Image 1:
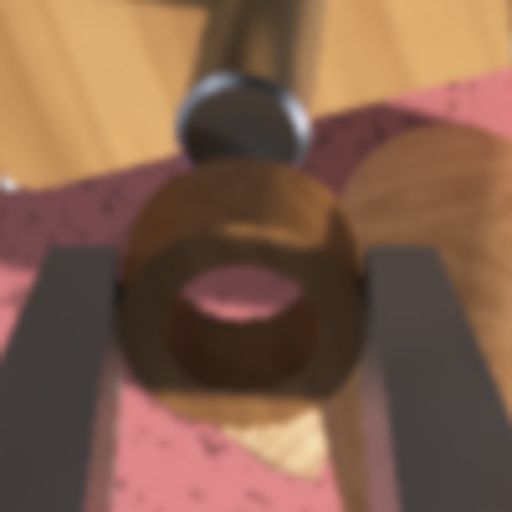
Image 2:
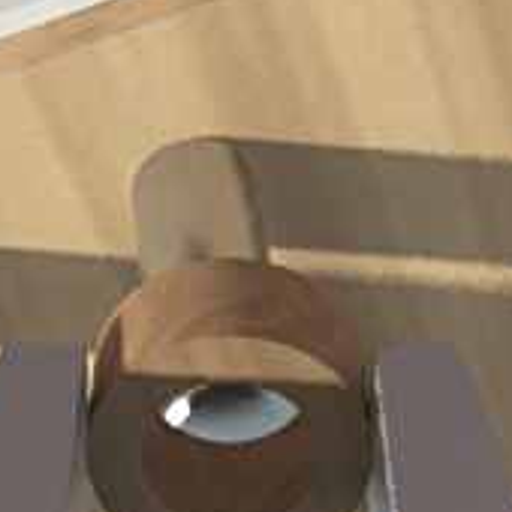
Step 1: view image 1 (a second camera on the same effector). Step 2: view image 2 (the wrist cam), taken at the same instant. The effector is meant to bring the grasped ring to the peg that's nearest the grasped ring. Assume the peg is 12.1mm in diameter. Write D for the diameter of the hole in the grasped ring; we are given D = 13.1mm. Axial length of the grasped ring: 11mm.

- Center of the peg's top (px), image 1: (240, 138)
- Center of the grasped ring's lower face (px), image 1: (242, 258)
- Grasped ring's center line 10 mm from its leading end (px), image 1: (242, 323)
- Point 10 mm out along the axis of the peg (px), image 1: (229, 192)
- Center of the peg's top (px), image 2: (231, 447)
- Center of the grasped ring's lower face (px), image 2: (229, 372)
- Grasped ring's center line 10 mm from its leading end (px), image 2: (229, 447)
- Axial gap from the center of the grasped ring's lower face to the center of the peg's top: 4 mm
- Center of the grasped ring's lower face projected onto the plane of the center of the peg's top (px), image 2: (225, 346)
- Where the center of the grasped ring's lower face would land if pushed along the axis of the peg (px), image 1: (245, 239)
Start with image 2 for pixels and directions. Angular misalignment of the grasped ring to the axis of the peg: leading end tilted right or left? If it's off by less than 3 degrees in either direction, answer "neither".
Right
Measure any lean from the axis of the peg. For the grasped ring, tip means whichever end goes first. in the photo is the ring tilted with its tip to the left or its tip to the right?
right
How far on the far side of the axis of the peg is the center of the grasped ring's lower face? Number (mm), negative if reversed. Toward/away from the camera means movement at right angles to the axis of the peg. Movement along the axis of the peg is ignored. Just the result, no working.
-10
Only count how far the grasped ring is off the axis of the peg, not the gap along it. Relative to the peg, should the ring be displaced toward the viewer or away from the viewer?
Away from the viewer
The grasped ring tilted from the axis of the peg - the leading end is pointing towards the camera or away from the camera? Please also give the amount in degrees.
Away, 3.3 degrees
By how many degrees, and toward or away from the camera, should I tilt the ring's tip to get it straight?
3.3 degrees, toward the camera.
